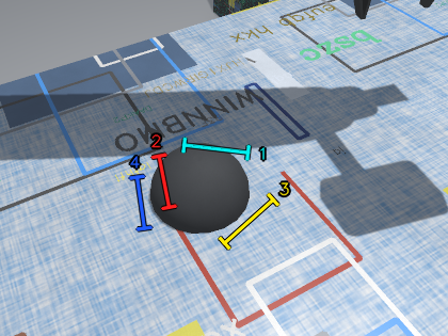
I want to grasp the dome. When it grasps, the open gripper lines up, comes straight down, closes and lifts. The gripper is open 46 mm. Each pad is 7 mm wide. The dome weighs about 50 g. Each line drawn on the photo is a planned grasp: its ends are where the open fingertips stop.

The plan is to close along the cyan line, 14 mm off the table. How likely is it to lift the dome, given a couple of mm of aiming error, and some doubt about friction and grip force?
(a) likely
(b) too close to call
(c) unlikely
c
